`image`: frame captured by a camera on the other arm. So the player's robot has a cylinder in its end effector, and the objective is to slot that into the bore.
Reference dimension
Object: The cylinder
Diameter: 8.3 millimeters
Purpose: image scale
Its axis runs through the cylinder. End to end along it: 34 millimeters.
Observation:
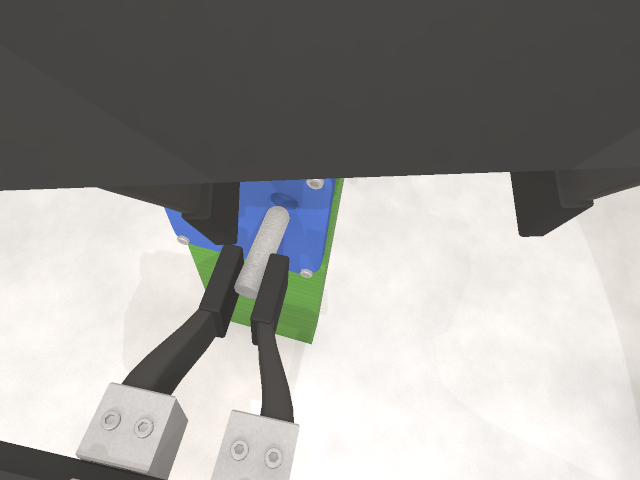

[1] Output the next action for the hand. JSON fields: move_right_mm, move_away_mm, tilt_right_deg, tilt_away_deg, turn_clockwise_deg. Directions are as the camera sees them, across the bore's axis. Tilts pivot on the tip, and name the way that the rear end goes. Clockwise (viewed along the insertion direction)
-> {"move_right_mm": 0.1, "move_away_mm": -0.1, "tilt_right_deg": 2, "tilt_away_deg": 1, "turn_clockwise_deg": 0}
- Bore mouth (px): (283, 203)
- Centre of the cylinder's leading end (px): (281, 208)
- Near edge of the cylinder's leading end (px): (282, 205)
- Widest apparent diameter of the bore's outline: 29 px
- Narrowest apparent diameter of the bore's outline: 16 px
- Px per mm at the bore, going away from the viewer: 1.5
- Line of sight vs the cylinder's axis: 56°
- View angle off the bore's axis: 57°
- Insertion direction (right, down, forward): [0.26, -0.81, 0.52]
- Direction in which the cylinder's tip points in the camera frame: [0.28, -0.79, 0.54]
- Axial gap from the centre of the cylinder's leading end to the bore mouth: 2.4 mm
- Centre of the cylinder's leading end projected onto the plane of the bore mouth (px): (283, 203)
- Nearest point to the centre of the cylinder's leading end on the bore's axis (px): (281, 208)
